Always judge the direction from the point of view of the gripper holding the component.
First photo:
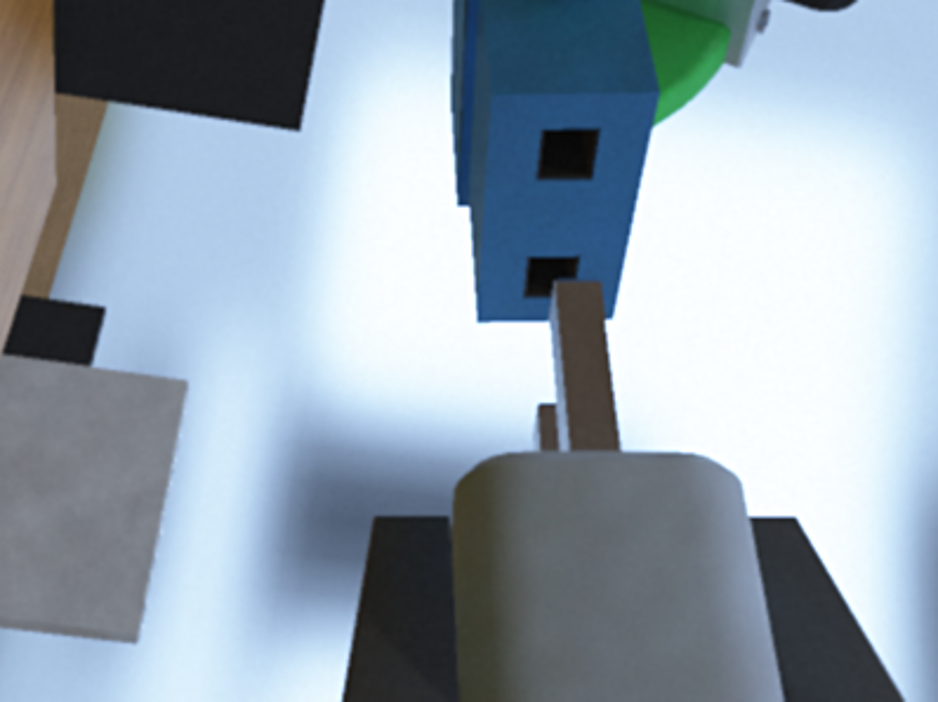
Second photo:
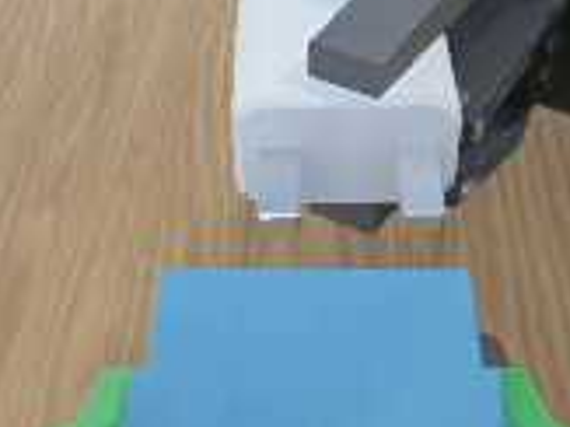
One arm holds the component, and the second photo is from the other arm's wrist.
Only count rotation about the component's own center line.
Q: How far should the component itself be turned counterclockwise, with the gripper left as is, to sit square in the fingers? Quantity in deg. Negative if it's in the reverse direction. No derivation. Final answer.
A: 0
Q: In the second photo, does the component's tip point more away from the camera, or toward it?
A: toward
